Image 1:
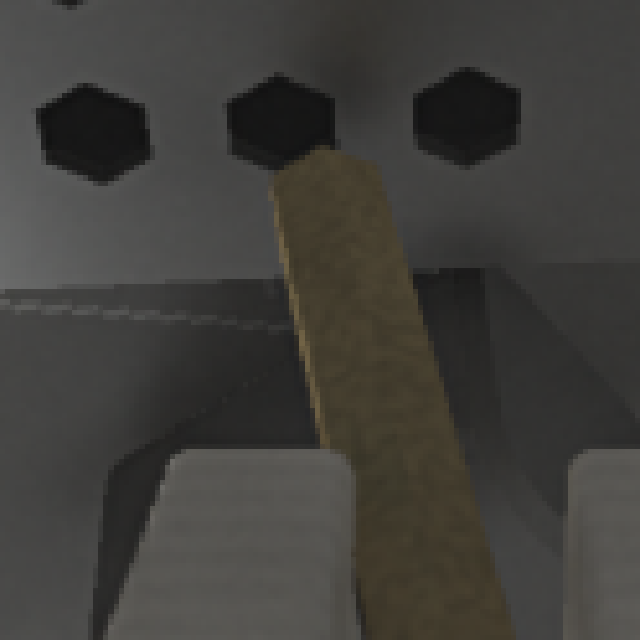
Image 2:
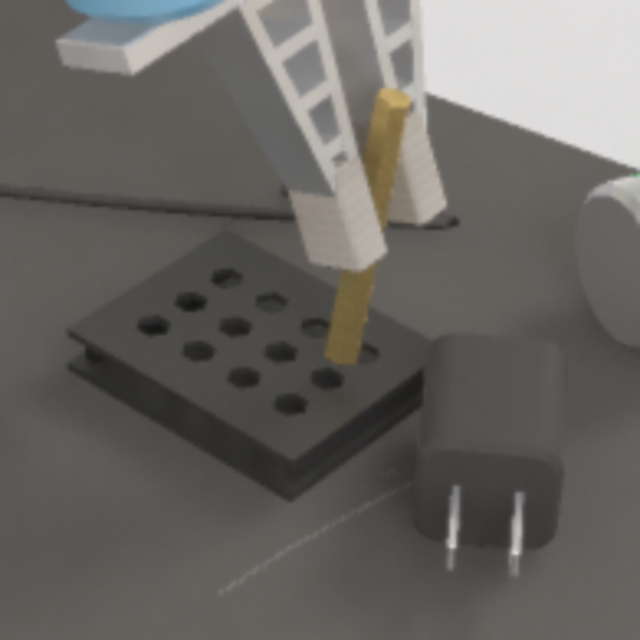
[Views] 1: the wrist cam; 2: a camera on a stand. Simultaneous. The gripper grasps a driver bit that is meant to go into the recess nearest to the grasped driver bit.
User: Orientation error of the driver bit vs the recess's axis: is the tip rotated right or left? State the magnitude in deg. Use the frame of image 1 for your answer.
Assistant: Left, 7.9°
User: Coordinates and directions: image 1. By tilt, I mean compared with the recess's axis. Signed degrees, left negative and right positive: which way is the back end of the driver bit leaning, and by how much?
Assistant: +7.9°
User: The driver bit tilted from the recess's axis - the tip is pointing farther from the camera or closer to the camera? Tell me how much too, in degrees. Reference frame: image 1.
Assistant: Closer, 1.6°
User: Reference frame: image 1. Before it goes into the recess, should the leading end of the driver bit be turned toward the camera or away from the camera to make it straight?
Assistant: away
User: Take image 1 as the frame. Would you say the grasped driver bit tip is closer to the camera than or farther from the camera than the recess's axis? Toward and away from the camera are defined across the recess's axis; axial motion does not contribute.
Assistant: Farther
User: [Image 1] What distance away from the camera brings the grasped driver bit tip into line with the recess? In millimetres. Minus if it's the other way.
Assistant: -1
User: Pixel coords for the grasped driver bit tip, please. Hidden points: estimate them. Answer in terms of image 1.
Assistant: (324, 191)
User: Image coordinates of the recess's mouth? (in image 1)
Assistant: (282, 126)
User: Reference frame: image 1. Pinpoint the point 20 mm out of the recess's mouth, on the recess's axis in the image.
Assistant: (281, 328)
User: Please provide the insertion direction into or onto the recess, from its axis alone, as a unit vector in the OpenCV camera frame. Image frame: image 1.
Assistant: [-0.08, -0.69, 0.72]
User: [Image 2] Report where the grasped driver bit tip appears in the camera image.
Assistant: (341, 357)
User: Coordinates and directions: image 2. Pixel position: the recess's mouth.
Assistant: (327, 378)
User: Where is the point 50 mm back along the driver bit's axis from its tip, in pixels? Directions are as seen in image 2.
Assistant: (381, 155)
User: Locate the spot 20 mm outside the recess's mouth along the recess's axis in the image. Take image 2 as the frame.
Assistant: (331, 304)
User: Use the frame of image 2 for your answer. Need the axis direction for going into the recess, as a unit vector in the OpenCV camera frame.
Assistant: [-0.04, 0.81, 0.58]
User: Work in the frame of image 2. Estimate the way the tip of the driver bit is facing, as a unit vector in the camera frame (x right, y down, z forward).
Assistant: [-0.15, 0.85, 0.51]
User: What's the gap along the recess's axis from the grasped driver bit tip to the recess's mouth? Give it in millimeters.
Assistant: 5 mm
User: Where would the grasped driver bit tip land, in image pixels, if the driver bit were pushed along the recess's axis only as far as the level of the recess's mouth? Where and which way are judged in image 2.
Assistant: (339, 376)
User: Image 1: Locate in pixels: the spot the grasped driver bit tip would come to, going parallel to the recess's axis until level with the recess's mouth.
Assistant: (323, 143)
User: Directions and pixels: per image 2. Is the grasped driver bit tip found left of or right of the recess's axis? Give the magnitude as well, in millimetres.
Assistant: Right, 3 mm
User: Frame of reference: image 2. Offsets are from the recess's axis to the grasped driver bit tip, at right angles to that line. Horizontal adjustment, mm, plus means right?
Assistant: -3 mm
